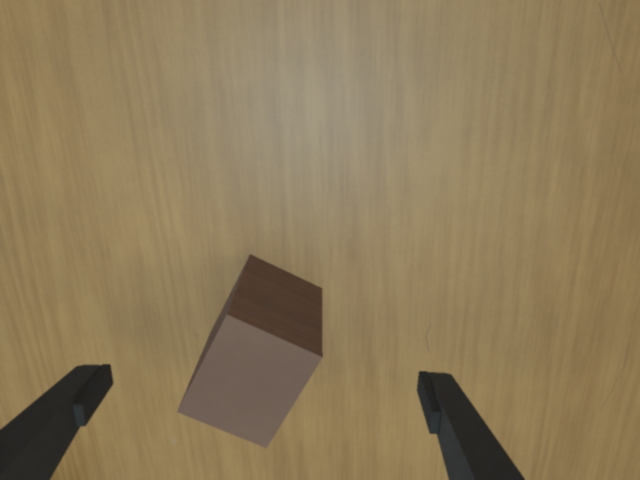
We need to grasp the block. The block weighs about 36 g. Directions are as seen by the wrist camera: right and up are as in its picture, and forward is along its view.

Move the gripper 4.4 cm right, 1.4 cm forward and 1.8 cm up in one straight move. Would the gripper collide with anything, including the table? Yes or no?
Yes

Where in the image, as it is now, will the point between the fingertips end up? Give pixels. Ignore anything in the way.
(422, 301)

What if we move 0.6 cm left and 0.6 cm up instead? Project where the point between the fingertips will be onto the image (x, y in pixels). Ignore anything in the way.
(243, 353)

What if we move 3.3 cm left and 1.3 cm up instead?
(139, 326)

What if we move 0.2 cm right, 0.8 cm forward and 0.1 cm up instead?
(274, 365)

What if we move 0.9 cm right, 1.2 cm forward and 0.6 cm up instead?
(301, 344)

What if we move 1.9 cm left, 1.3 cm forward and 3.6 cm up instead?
(202, 239)
